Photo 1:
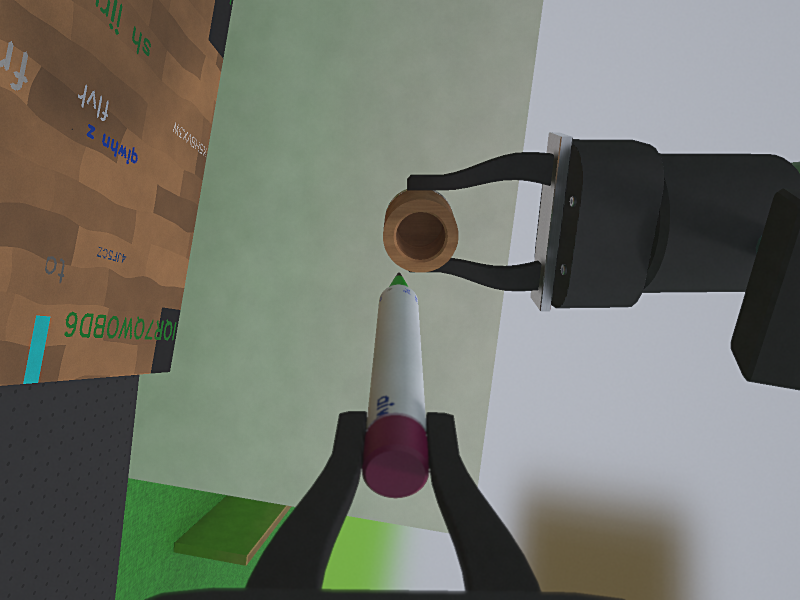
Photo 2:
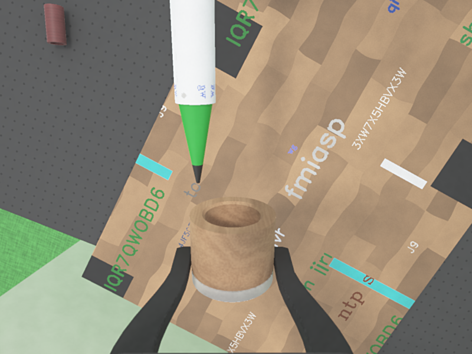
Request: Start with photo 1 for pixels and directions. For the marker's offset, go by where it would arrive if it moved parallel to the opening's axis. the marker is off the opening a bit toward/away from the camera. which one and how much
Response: away, 14.6 mm
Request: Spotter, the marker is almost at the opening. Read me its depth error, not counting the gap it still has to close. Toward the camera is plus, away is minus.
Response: -14.6 mm
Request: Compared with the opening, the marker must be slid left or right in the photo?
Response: Right
